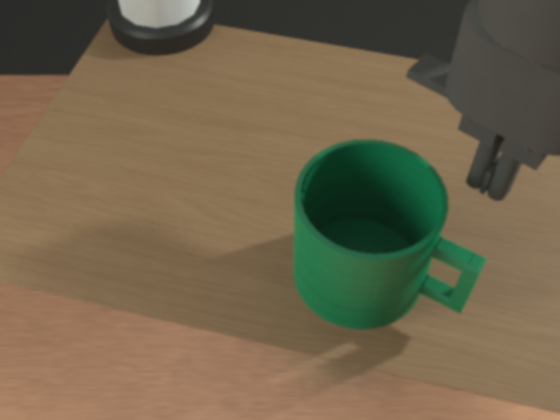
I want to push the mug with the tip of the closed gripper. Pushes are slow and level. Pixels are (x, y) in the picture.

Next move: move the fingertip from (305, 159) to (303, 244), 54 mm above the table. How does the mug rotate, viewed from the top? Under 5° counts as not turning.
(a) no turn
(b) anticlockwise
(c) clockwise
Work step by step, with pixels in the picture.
In the picture, it goes mostly down.
The center of mass is at (371, 247). Projected to the push's height, it's at (375, 226).
The push's line passes left of the center of mass.
Pushing down, left of the center of mass, turns it counterclockwise.
Answer: b
